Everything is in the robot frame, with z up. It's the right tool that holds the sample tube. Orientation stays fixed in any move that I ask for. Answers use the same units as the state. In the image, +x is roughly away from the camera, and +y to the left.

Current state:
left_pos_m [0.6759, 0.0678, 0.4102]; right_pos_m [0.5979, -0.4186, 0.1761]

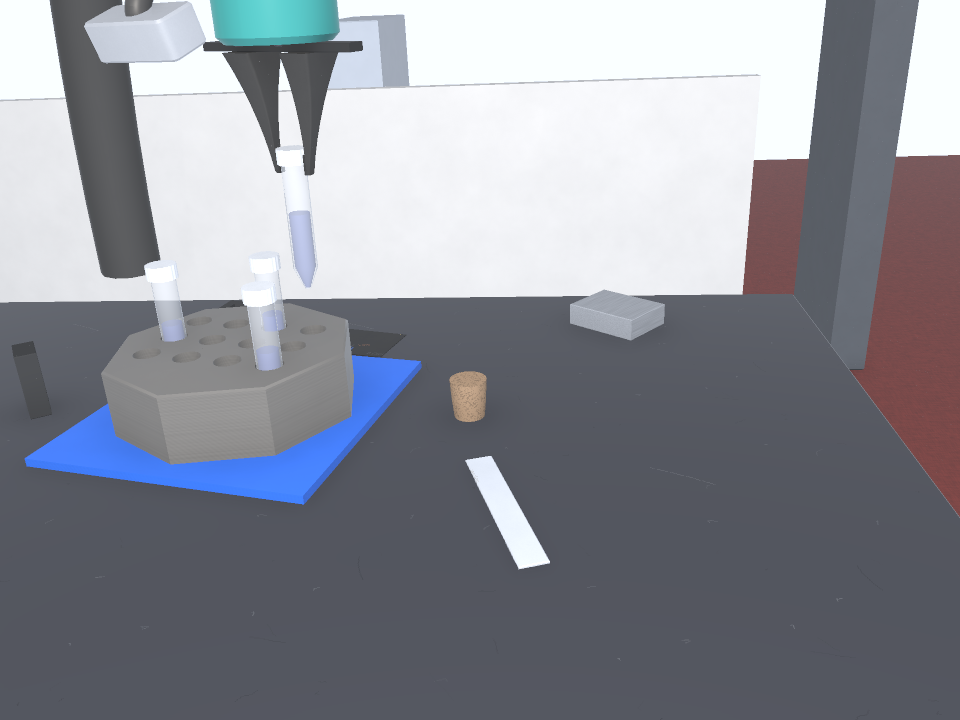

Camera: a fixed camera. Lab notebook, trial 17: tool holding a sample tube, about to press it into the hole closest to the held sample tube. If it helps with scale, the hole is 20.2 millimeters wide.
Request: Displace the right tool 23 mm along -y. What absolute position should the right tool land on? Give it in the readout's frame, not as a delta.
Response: [0.5979, -0.4416, 0.1761]
